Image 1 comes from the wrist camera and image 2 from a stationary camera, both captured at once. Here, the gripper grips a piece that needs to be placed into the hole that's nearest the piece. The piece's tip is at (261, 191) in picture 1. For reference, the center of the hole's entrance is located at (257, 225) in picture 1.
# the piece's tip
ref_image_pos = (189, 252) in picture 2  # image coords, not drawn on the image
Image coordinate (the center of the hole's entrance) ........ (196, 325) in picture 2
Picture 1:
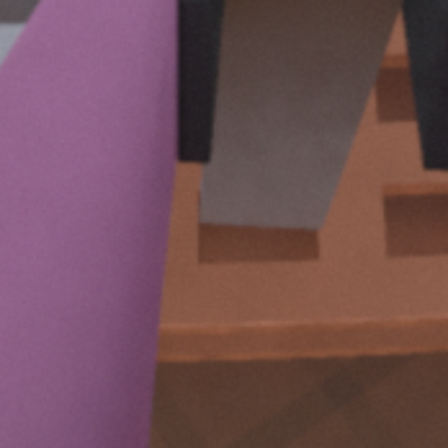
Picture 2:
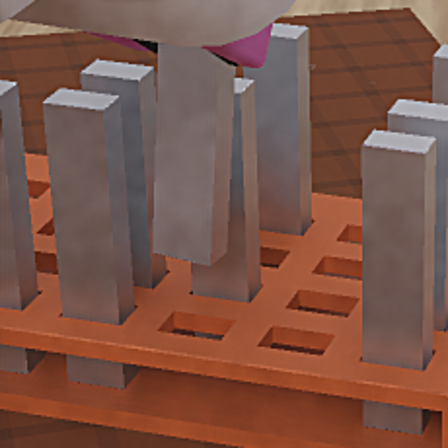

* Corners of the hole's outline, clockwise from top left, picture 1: (197, 190), (315, 186), (319, 260), (198, 263)
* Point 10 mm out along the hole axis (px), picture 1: (259, 201)
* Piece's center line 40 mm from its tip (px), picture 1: (298, 29)
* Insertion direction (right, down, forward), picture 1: [-0.04, 0.47, 0.88]
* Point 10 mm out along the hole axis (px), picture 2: (194, 287)
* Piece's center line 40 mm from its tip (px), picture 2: (196, 86)
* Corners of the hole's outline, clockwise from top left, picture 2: (173, 310), (236, 320), (220, 340), (156, 330)
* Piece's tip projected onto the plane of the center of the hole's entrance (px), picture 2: (194, 329)
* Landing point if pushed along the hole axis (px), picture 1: (259, 239)

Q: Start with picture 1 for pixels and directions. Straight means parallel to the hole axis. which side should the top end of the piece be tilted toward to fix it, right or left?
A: left

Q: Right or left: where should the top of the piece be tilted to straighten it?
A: left

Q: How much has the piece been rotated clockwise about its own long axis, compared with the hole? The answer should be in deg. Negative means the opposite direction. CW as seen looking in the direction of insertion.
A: 4

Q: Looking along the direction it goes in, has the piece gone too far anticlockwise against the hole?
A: No

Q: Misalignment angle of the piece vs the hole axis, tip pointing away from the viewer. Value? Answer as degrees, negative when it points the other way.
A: -3

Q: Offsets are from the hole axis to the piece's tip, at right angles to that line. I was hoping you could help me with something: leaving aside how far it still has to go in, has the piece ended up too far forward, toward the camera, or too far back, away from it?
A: forward
